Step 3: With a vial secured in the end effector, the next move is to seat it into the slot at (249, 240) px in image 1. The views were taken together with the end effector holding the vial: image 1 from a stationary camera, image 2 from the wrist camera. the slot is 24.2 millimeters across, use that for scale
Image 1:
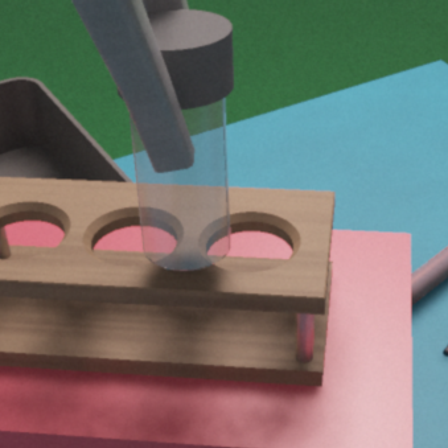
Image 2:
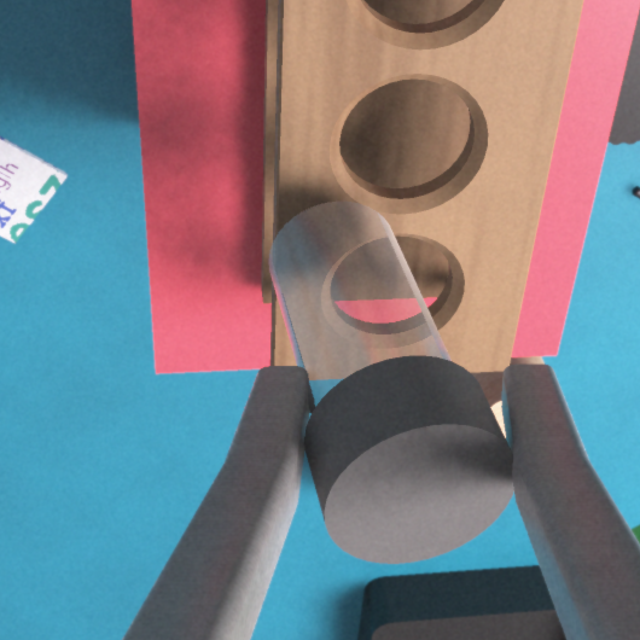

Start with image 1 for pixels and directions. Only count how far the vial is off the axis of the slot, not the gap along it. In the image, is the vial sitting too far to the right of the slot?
No
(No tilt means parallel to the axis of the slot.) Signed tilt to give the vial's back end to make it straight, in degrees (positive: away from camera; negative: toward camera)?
-5°
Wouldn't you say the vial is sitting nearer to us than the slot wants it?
Yes
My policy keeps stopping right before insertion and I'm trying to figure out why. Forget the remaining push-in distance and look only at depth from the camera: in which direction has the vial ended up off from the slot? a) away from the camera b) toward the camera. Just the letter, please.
b
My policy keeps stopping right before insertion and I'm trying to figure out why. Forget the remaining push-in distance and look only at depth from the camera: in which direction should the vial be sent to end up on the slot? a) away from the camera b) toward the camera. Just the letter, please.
a
